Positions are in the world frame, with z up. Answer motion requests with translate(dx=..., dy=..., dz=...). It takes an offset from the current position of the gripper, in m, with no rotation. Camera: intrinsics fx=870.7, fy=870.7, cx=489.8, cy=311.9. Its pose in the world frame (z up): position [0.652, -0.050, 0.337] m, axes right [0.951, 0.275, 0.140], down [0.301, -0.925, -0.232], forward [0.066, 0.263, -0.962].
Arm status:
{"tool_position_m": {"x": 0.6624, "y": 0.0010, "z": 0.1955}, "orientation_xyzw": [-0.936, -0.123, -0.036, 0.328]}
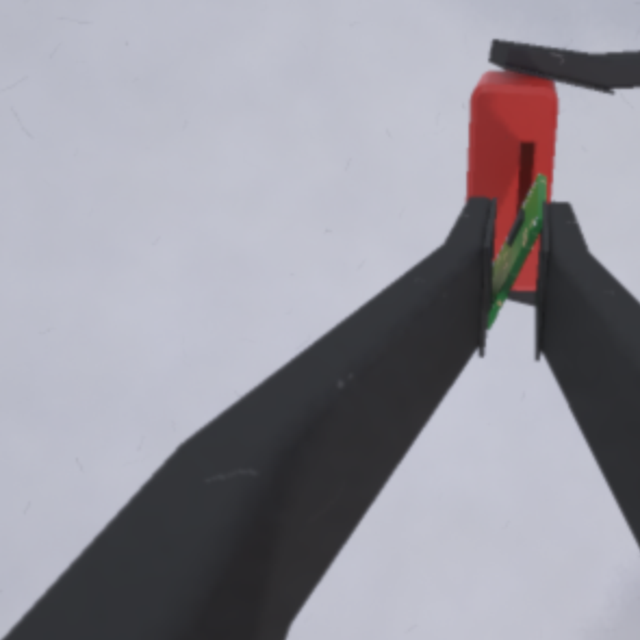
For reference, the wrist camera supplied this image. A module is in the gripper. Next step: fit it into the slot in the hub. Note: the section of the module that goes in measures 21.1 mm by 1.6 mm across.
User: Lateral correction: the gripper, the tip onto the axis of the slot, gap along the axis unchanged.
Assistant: translate(dx=-0.0001, dy=0.0028, dz=0.0020)
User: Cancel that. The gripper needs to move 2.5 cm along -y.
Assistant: translate(dx=0.0000, dy=-0.0250, dz=0.0000)
